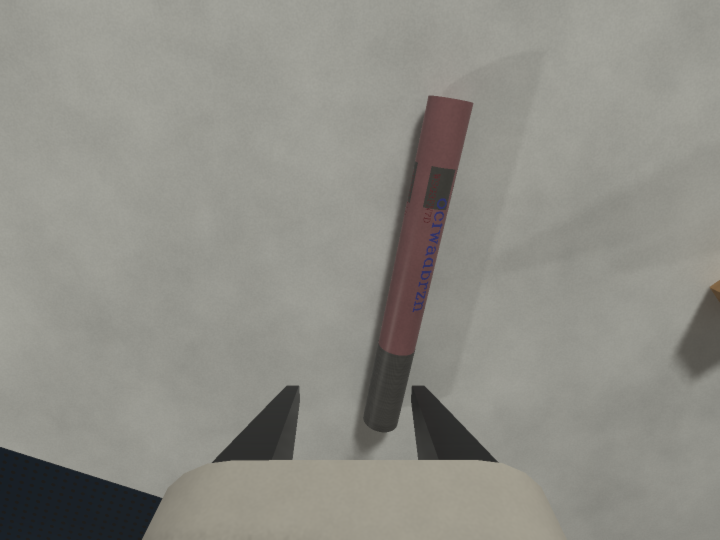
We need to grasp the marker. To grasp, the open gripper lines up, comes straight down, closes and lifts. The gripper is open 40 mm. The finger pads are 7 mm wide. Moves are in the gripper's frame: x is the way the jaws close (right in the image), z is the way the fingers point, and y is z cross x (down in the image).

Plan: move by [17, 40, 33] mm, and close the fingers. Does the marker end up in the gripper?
Yes.

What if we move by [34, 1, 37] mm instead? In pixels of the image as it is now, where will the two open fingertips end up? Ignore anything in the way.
[386, 343] and [477, 343]

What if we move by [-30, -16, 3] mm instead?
[212, 350] and [326, 350]

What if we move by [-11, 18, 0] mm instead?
[271, 432] and [378, 432]

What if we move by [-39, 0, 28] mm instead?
[213, 351] and [309, 351]
